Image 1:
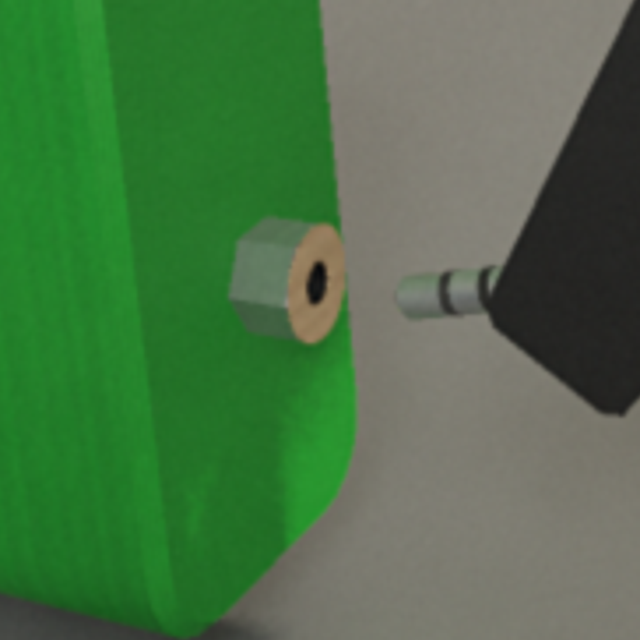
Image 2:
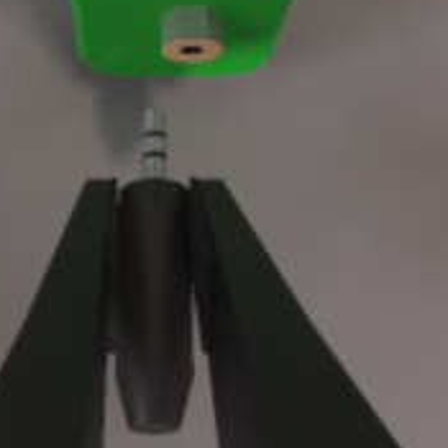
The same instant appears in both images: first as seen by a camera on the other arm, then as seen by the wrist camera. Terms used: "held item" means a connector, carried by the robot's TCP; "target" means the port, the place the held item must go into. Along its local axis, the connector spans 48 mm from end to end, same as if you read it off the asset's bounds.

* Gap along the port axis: 11 mm
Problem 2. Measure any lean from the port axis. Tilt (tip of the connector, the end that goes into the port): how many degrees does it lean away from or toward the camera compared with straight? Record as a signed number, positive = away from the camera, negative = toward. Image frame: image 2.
14°
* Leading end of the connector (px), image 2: [154, 112]
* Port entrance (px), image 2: [191, 50]
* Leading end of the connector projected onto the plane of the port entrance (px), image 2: [153, 42]
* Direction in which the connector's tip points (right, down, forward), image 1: [-0.80, 0.16, 0.58]
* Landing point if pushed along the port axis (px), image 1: [277, 278]
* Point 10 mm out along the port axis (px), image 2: [193, 109]
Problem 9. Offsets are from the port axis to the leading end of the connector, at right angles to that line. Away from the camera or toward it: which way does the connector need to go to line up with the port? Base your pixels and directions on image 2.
away
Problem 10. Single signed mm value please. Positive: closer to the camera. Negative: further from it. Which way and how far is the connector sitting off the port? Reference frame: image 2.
3
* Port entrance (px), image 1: [316, 283]
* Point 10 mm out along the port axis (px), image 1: [425, 300]
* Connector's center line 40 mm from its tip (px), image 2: [154, 370]
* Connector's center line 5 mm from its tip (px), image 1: [458, 292]
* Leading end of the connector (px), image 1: [404, 298]
